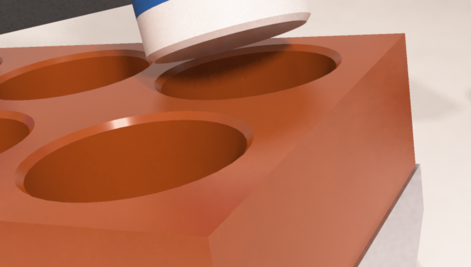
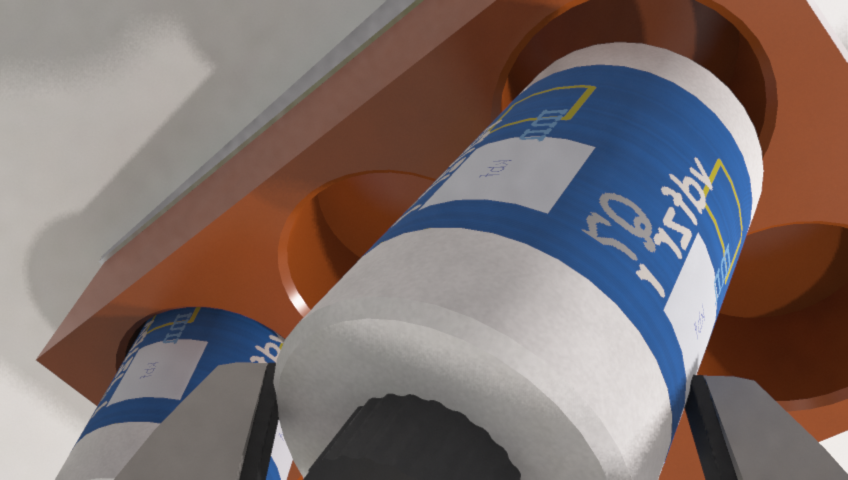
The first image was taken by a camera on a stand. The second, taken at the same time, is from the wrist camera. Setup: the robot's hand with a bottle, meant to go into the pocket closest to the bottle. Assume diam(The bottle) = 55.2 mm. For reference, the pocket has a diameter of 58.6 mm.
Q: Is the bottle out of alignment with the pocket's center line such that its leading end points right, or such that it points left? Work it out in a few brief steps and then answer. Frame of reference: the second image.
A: Leading end at [630, 161]
50 mm back along its center line: [552, 285]
If it were straight, that would be at [650, 306]
The difference has a component of 93.9 px left
At about 5.84 px/mm, that's 93.9 / 5.84 = 16.1 mm
Its tail end leans asin(16.1 / 50) = 19° that way, so its leading end points right
Final answer: right

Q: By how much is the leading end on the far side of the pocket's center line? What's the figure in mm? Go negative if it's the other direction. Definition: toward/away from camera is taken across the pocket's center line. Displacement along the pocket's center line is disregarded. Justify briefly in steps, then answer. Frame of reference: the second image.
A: The second image: leading end at [630, 161], pocket at [630, 121]
The first image: leading end at [230, 42], pocket at [247, 69]
Let g be the gap along the axis, d the offset away from the second image's camera, and s the offset to the right in the second image
s ≈ -1.1 mm
In the second image it looks 8.6 mm out along the axis: 0.46 g + 0.89 d + 0.01 s = 8.6
In the first image it looks 9.4 mm out along the axis: 0.97 g - 0.15 d - 0.21 s = 9.4
Solving: g = 10.1 mm, d = 4.4 mm
Final answer: 4.4

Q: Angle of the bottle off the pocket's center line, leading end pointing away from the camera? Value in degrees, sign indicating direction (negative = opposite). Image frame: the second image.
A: 6

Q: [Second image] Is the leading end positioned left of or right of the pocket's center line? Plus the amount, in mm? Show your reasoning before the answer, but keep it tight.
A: Leading end at [630, 161], pocket at [630, 121]
Gap along the axis ≈ 10.2 mm
Pushed straight in, it lands at [627, 139]
Its miss has a component of 5.0 px left
Scale that way ≈ 4.56 px/mm
Offset = 5.0 / 4.56 = 1.1 mm
Final answer: 1.1 mm left
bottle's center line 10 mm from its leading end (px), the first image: [222, 12]
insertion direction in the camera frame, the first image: [0.14, 0.93, 0.33]
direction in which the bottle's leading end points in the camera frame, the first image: [0.26, 0.97, 0.01]
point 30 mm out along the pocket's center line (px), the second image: [640, 191]
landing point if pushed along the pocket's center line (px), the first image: [235, 72]

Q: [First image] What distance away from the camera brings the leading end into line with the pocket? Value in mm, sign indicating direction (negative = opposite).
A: 1.7

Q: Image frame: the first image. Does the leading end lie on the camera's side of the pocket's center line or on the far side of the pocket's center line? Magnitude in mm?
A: 1.7 mm to the camera's side

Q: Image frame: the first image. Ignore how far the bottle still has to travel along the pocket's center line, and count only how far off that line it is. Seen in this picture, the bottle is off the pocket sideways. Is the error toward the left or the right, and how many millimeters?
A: Toward the left, 4.2 mm
